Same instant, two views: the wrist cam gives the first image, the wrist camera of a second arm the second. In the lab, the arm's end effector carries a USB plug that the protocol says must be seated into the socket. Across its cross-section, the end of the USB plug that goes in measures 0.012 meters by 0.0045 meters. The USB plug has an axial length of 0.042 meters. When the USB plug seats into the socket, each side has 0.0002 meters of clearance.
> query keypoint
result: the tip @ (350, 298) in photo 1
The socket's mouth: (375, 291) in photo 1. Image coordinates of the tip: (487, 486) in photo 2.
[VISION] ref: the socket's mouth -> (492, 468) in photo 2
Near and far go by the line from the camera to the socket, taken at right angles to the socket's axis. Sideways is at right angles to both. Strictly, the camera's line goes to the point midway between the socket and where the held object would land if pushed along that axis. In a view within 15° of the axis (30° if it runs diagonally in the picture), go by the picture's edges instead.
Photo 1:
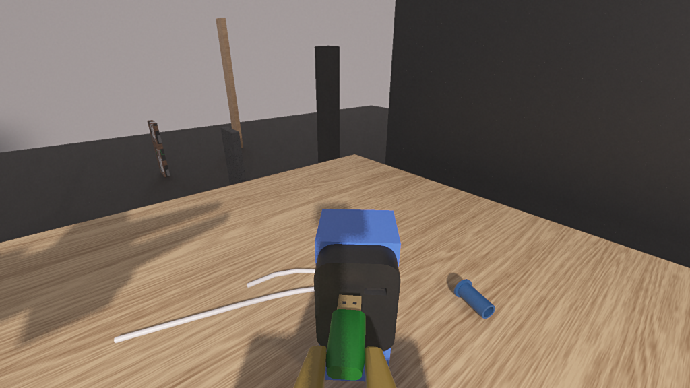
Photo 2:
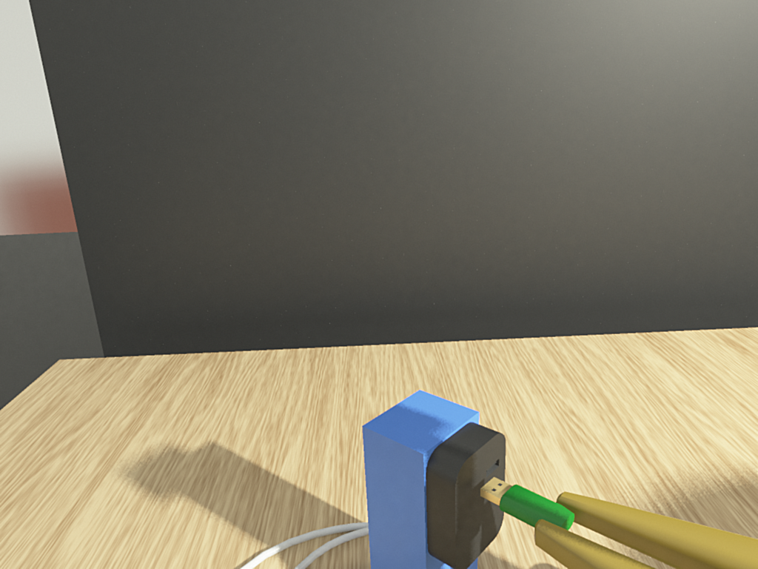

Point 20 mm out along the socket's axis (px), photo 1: (377, 320)
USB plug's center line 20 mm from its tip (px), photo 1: (347, 329)
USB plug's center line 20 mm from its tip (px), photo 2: (522, 504)
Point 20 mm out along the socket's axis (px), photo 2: (528, 483)
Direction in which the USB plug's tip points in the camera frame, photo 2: [-0.72, -0.19, 0.67]
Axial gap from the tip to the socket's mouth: 5.1 mm
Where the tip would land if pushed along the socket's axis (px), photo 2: (478, 482)
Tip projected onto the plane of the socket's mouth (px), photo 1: (350, 291)
